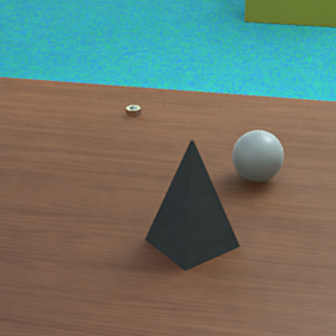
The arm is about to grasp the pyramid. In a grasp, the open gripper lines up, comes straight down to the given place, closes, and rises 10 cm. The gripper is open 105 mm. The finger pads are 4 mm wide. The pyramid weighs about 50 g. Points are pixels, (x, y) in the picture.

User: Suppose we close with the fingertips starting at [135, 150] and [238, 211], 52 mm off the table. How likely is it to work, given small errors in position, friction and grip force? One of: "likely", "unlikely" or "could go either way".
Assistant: could go either way
